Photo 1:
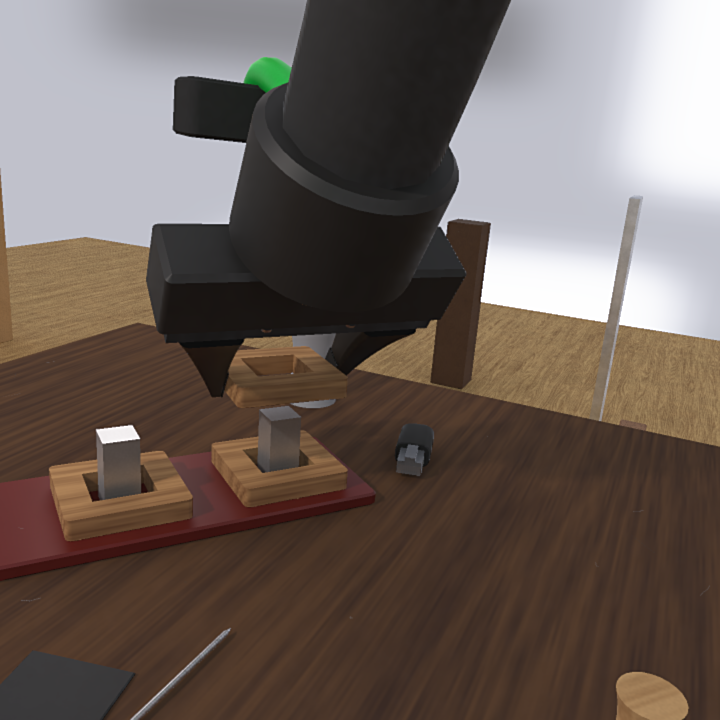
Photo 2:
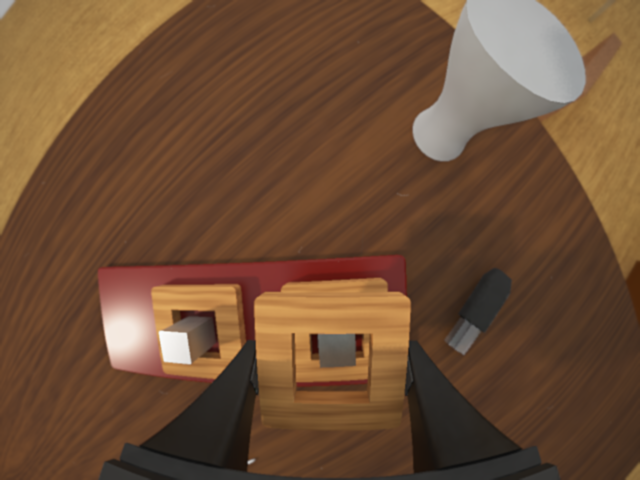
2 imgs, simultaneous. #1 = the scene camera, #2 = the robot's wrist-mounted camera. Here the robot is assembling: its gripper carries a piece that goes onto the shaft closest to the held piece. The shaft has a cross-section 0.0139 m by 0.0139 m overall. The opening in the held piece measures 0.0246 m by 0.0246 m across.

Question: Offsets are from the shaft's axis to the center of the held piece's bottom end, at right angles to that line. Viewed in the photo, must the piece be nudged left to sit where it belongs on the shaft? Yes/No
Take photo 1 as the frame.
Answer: No
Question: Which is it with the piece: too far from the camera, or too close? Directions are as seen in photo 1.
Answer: Too far from the camera, 1 mm.
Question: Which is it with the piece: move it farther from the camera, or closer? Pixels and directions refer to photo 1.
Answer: Move it closer to the camera, 1 mm.
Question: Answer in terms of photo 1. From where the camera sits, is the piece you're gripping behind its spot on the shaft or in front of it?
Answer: Behind
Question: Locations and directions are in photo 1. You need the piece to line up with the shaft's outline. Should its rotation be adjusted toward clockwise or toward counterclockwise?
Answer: It should be adjusted toward counterclockwise.
